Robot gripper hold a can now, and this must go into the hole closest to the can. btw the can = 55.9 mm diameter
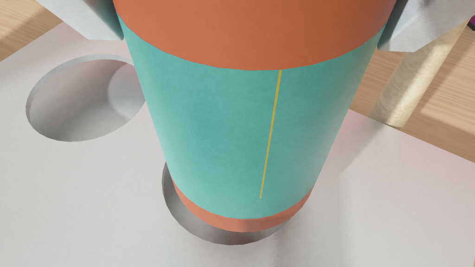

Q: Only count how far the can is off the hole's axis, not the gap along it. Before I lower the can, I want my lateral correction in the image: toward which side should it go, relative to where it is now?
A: The left.
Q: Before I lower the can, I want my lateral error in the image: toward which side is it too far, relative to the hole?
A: The right.
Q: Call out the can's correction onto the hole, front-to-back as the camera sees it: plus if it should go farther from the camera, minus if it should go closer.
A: +6.3 mm
